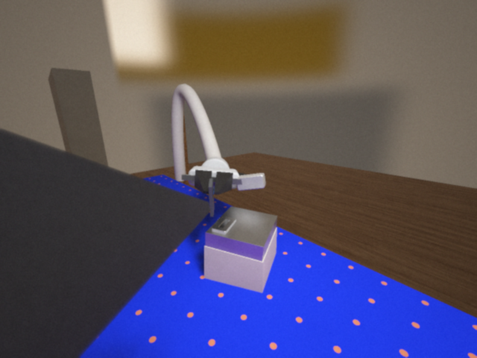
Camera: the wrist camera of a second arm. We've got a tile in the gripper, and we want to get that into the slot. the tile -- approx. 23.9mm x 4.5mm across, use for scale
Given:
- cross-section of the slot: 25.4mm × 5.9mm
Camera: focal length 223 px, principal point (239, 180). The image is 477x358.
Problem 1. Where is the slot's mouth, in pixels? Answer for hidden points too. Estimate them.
(224, 223)
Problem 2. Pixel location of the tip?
(212, 211)
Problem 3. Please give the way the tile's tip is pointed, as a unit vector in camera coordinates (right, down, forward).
[-0.01, 0.89, 0.46]
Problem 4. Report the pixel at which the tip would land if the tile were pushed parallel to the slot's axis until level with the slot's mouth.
(212, 220)
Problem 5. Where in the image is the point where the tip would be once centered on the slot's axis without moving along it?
(224, 214)
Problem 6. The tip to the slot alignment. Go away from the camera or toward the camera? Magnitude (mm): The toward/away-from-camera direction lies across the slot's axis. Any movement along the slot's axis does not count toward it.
Unclear from this view: somewhere between 17.0 mm toward and 4.0 mm toward. I'd look again from closer, or from another side.
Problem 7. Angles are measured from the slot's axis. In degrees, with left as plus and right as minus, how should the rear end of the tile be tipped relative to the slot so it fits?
-3.3°
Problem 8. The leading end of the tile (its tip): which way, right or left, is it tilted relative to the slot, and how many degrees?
Right, 3.3°
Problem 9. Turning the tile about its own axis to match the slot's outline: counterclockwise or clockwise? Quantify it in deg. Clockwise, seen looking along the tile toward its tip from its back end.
Unclear from this view: probably between 39.0° clockwise and 11.0° clockwise. I'd look again from closer, or from another side.
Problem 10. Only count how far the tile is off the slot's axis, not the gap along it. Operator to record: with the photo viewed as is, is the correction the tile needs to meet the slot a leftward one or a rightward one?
Rightward
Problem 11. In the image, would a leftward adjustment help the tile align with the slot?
No
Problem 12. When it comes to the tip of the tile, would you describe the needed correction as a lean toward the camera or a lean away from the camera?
Toward
